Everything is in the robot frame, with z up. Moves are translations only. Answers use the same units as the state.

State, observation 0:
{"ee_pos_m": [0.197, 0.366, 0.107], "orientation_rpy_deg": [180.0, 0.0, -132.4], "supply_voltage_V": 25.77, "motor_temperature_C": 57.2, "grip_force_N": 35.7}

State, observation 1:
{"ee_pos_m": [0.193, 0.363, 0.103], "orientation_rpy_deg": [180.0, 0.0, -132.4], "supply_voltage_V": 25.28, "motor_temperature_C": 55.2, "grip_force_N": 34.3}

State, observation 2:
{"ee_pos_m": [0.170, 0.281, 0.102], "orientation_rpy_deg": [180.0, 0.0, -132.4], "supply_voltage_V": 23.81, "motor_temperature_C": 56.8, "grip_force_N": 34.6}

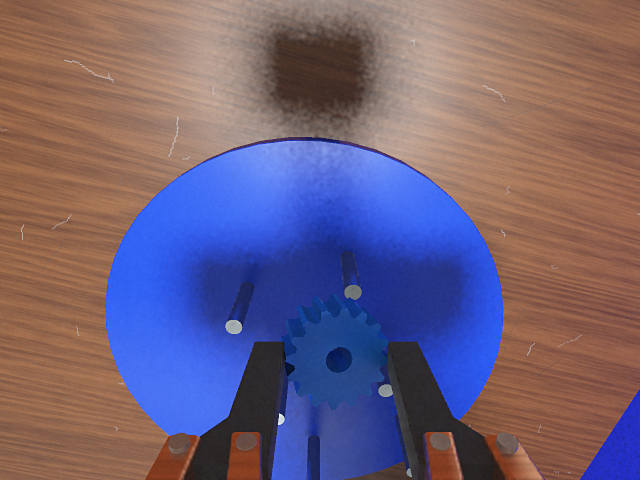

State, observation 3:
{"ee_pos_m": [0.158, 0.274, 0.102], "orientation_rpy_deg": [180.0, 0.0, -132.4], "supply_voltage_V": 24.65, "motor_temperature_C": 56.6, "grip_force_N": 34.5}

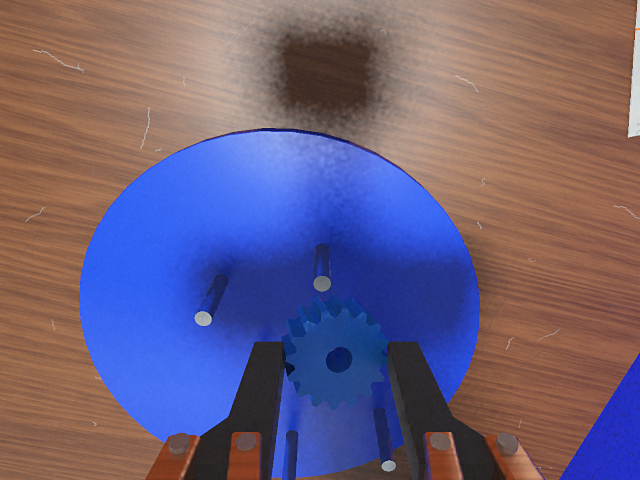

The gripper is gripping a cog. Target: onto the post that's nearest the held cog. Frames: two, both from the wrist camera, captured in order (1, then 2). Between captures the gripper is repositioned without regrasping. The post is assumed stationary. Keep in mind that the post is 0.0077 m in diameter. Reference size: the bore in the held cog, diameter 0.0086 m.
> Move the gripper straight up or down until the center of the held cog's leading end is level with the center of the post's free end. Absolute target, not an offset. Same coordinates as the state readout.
[0.158, 0.274, 0.062]
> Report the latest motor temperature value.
56.6 C
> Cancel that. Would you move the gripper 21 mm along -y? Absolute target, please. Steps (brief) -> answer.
Now at [0.158, 0.274, 0.102]
Move by [0.000, -0.021, 0.000]
x: 0.158 + 0.000 = 0.158
y: 0.274 - 0.021 = 0.253
z: 0.102 + 0.000 = 0.102
Answer: [0.158, 0.253, 0.102]
